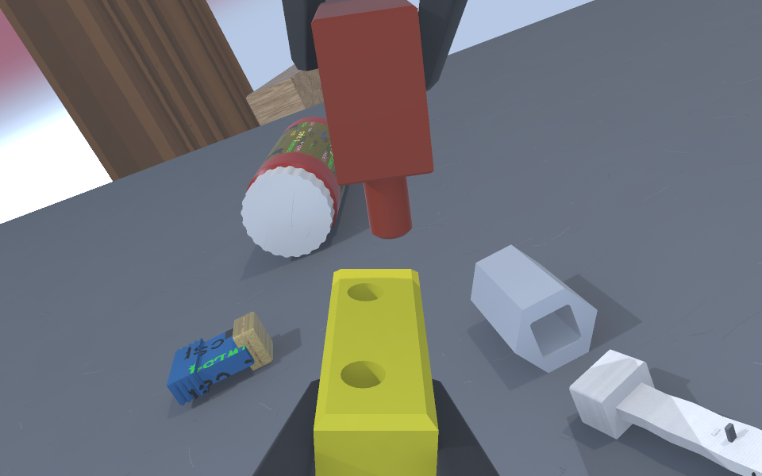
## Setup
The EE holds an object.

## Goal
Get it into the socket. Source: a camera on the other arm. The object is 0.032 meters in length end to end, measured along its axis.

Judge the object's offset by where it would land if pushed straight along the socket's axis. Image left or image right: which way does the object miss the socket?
Image right
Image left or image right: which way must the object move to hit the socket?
Image left
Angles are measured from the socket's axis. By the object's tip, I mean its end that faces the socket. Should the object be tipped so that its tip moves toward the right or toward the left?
Its tip should move toward the left.
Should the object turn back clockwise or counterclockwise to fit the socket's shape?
clockwise
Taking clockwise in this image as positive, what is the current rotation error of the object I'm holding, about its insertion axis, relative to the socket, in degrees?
-3°
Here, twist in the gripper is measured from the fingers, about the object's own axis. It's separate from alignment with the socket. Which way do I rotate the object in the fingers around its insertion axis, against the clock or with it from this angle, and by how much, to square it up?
With the clock, 27°
